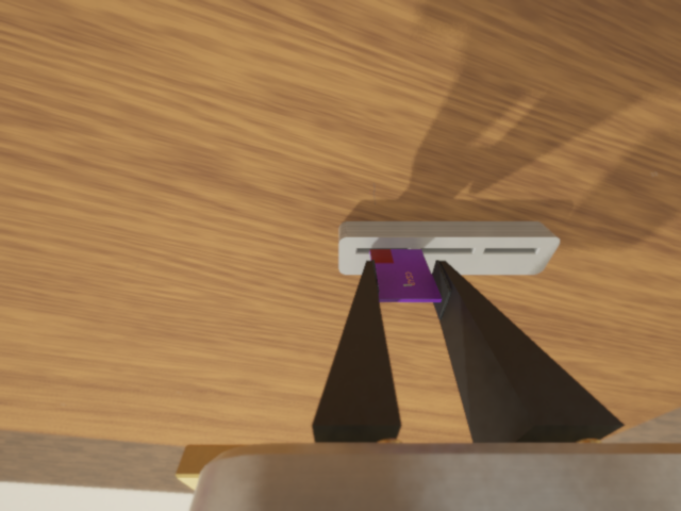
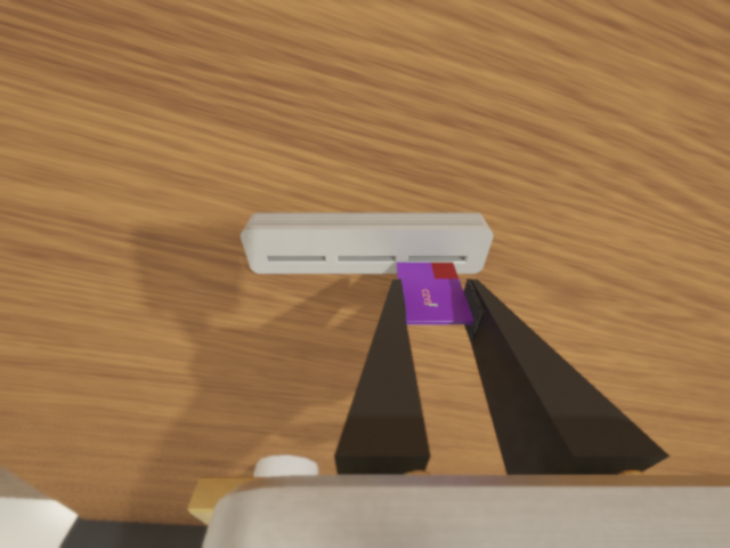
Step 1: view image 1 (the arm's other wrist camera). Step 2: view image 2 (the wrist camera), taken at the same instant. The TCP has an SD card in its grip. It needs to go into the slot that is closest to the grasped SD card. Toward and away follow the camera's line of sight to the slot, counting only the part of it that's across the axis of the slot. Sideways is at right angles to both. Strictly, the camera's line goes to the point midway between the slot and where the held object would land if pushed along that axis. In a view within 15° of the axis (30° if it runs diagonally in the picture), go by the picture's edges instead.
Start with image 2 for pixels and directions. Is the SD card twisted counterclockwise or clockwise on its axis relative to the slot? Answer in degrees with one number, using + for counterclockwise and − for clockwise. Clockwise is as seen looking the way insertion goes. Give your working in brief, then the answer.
Across its leading end, its midline runs from (396, 263) to (452, 263)
Matched to the slot, that would run from (396, 263) to (452, 263)
So it's rolled about 0°
So: 0
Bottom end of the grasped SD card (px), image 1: (395, 250)
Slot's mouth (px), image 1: (383, 251)
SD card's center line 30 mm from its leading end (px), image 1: (408, 297)
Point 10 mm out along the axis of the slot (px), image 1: (385, 264)
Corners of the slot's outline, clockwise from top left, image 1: (356, 248), (409, 248), (408, 253), (356, 253)
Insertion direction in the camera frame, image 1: [0.00, -0.62, 0.79]
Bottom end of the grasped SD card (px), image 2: (424, 263)
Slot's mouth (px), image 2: (437, 259)
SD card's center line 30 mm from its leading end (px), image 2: (437, 318)
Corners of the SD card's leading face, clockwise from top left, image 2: (396, 261), (453, 261), (452, 265), (396, 265)
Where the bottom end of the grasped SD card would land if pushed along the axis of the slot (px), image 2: (424, 261)
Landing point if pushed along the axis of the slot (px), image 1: (394, 249)
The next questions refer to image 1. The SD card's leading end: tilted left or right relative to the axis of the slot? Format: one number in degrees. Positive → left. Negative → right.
0
